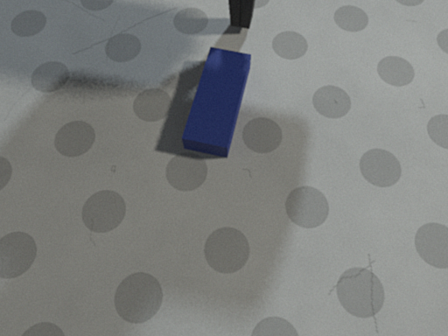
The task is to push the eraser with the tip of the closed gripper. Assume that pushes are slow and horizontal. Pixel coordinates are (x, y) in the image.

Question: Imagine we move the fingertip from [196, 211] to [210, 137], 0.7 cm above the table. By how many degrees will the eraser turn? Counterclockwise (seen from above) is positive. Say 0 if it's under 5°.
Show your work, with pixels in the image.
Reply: In the image, it goes mostly up.
The center of mass is at [218, 100].
The push's line passes through the center of mass.
Pushing up, through the center of mass, slides it with almost no turn.
Answer: 0
